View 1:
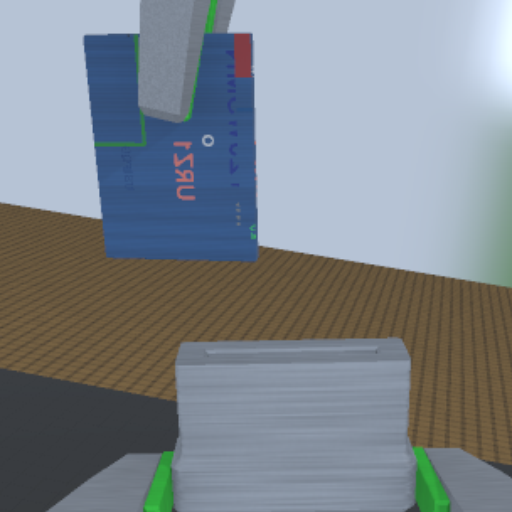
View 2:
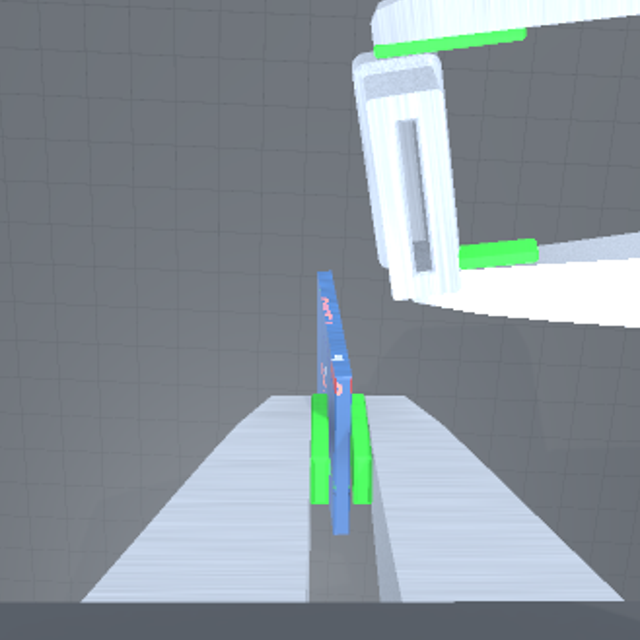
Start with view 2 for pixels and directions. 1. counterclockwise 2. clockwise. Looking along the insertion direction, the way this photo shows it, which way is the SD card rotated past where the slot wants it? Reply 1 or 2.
2
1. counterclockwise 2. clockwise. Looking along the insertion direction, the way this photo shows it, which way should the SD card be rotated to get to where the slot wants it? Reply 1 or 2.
1
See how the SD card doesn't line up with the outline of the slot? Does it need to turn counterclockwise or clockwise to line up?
counterclockwise
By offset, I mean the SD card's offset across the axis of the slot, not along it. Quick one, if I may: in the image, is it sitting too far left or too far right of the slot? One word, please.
left
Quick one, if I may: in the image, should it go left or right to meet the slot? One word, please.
right
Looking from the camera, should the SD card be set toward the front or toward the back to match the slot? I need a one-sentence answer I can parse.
It should be set toward the front.
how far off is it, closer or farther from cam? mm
farther, 17.4 mm
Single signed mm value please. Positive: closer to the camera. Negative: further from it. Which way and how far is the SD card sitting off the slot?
-17.4
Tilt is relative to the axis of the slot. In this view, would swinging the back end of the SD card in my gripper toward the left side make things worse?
No
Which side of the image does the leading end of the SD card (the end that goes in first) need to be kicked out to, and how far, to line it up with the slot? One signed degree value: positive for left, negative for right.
-4°
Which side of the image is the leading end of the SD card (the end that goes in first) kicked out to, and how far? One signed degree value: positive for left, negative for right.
4°
